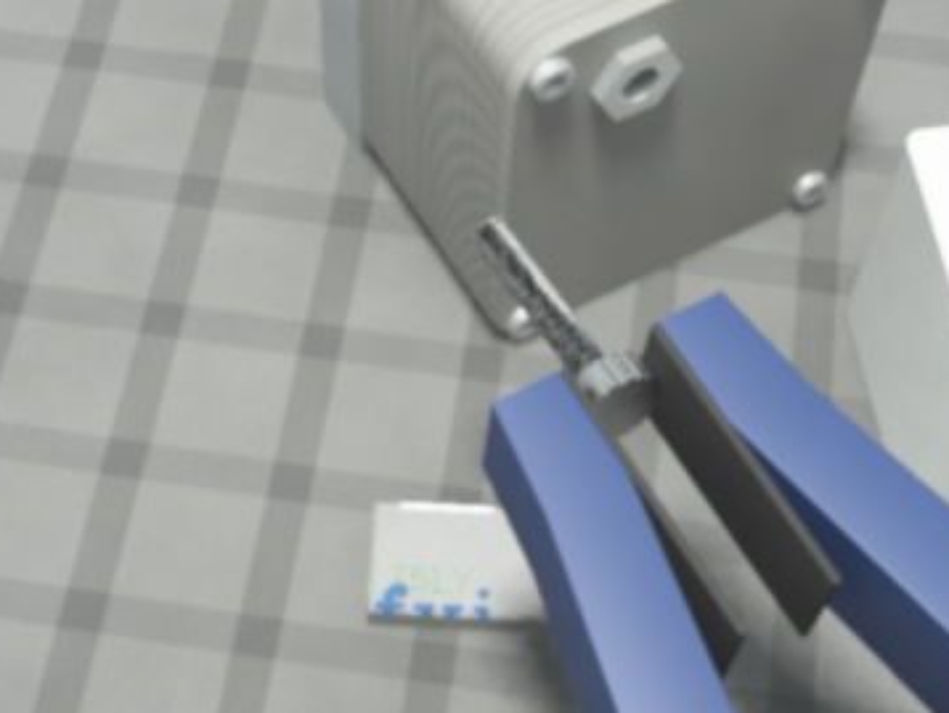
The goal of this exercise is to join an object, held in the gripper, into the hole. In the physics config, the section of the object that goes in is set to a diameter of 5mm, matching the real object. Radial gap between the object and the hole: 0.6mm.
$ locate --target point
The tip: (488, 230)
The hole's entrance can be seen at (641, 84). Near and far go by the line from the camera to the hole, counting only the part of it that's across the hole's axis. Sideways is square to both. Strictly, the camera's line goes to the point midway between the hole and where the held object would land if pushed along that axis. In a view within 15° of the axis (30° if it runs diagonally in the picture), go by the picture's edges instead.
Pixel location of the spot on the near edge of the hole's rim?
(635, 75)
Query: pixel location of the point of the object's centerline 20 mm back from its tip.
(566, 336)
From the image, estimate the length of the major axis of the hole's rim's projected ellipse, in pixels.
44
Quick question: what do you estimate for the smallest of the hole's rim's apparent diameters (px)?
22
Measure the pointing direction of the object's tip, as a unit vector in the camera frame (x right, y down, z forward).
[-0.47, -0.72, 0.52]
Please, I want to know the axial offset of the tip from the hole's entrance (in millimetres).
19.2
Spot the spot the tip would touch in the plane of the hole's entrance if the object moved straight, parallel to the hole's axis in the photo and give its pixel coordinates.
(416, 128)
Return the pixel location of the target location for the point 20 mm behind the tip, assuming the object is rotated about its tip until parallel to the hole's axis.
(568, 344)
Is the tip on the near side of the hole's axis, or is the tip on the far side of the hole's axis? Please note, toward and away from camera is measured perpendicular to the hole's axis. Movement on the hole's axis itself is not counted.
Near side
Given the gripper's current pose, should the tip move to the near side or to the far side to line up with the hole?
Far side
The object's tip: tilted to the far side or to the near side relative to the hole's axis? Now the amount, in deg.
5° to the far side
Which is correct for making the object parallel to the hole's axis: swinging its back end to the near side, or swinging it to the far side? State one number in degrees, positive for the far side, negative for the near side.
5
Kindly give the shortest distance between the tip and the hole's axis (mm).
39.2
